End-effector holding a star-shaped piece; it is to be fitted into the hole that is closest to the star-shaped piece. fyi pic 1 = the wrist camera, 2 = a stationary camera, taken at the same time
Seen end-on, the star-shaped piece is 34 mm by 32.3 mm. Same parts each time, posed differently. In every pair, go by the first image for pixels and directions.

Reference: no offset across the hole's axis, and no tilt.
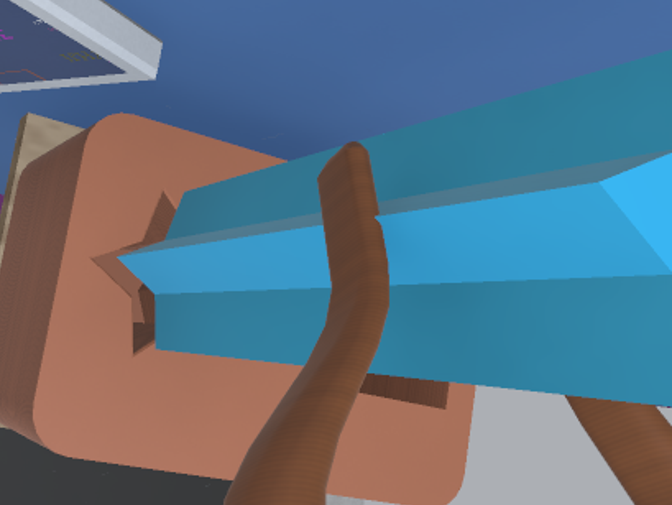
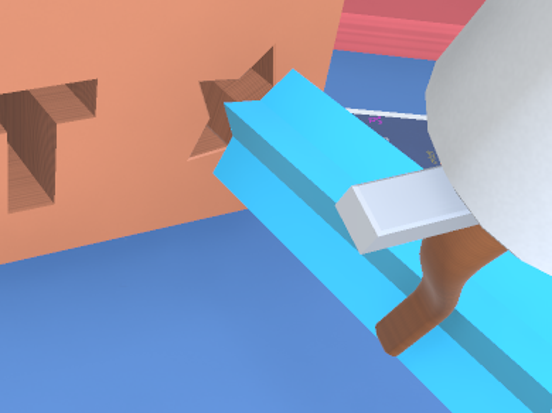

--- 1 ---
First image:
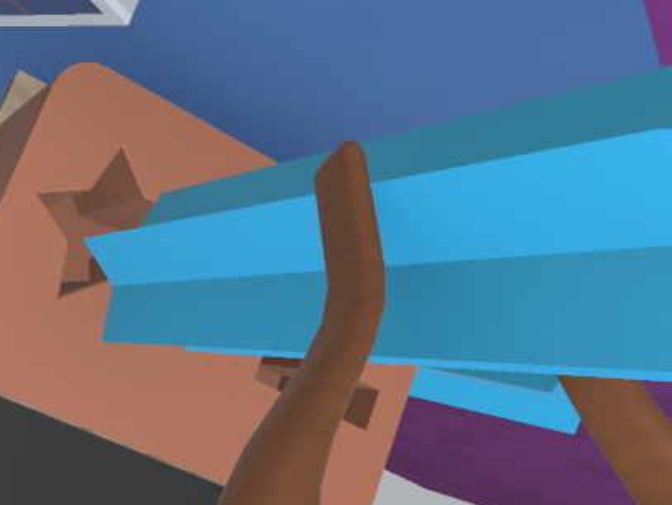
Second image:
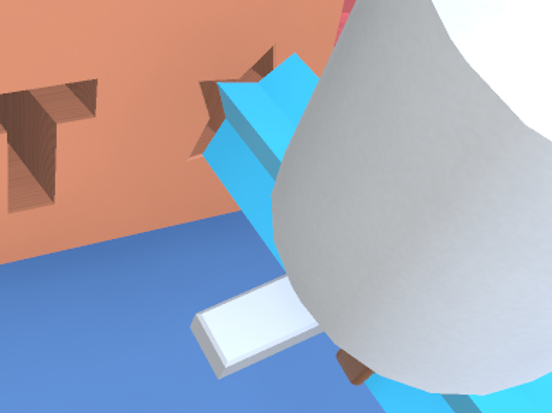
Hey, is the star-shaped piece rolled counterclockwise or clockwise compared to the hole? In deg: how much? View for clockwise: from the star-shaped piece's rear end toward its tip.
1.4° clockwise
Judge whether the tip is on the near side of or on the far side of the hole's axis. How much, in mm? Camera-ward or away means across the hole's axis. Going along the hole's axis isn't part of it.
1.0 mm to the far side
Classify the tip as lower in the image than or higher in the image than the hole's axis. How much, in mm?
11.0 mm lower
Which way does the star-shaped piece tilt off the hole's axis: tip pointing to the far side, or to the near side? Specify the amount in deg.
6.7° to the near side

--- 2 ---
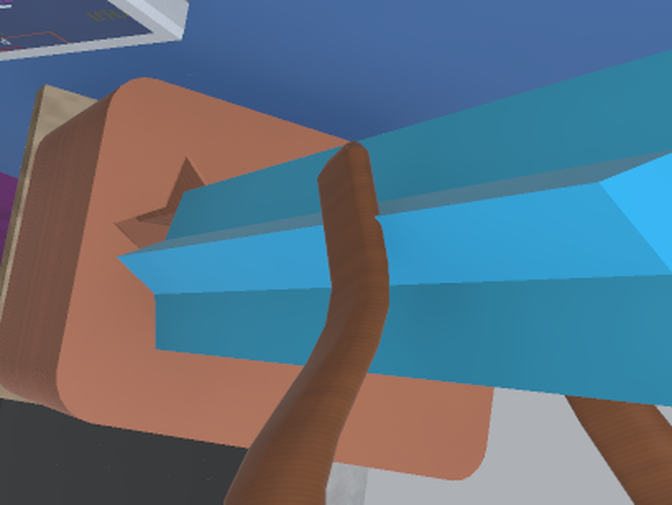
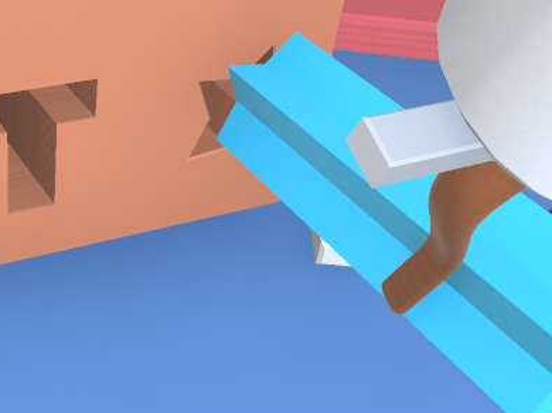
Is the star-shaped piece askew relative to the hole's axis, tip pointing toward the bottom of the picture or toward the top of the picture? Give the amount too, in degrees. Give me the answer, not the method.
0.1° down
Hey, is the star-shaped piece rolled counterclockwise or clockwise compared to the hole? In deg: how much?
0.0°
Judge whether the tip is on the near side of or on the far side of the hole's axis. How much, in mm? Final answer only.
4.7 mm to the near side
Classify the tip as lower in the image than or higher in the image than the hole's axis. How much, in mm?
6.8 mm lower
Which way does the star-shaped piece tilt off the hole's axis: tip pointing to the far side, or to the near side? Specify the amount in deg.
0.1° to the far side

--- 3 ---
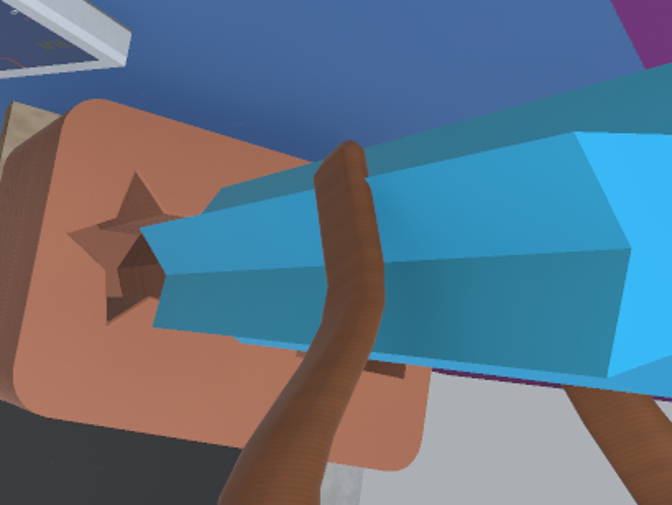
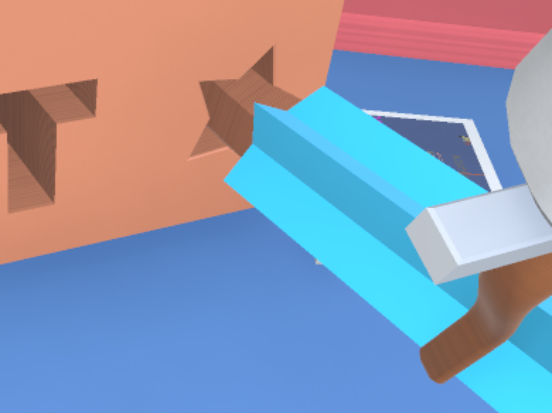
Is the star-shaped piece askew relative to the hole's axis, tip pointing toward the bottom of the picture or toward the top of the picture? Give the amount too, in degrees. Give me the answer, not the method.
0.5° up
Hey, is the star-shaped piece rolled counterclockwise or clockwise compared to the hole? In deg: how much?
16.6° clockwise
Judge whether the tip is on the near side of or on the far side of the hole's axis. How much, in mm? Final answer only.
3.6 mm to the far side
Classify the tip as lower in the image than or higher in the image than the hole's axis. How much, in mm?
5.7 mm lower
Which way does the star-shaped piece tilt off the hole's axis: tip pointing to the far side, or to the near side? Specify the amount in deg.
3.5° to the far side
